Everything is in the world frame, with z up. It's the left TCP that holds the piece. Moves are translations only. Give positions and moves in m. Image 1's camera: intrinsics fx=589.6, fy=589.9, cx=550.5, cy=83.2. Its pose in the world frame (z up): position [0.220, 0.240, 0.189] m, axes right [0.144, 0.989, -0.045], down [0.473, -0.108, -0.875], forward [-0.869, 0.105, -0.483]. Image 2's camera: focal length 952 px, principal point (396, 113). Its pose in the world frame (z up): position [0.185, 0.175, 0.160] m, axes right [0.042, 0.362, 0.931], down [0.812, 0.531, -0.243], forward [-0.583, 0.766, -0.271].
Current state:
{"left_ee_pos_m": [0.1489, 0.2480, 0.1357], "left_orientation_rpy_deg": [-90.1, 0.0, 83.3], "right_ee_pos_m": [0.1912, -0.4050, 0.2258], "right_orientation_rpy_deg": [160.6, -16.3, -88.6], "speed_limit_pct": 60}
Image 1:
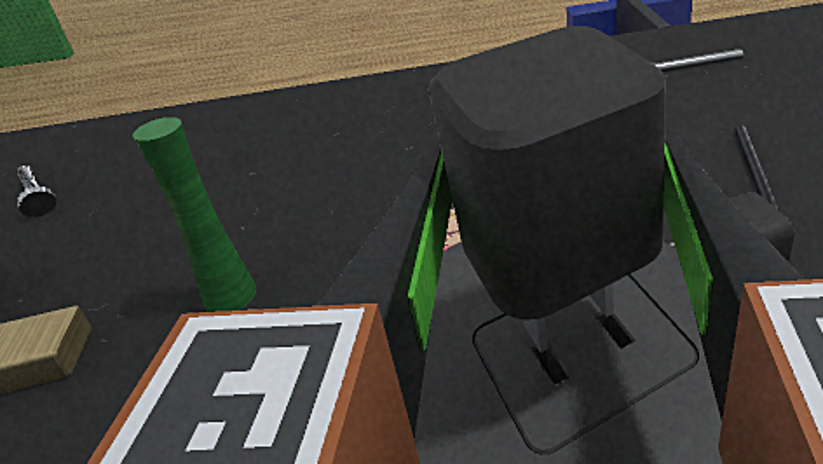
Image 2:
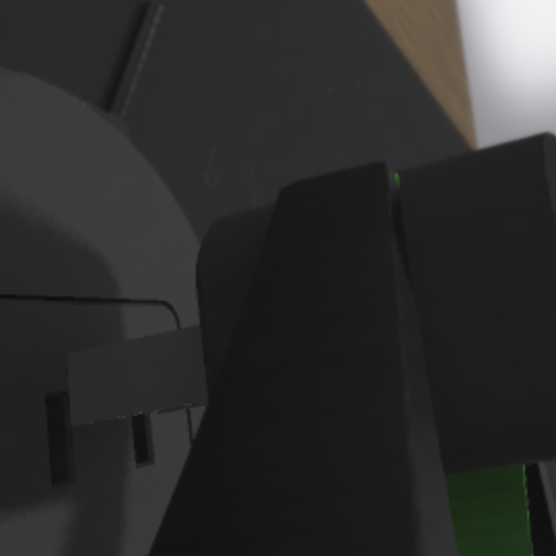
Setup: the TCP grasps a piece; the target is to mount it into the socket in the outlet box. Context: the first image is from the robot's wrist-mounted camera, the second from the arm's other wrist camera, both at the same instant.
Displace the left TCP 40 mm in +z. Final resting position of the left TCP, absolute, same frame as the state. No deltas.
[0.1489, 0.2480, 0.1757]

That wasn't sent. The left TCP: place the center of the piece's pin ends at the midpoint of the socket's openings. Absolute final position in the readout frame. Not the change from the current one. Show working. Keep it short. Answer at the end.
Now at [0.1489, 0.2480, 0.1357]
Move by [0.0036, 0.0017, -0.0020]
x: 0.1489 + 0.0036 = 0.1525
y: 0.2480 + 0.0017 = 0.2497
z: 0.1357 - 0.0020 = 0.1337
So: [0.1525, 0.2497, 0.1337]
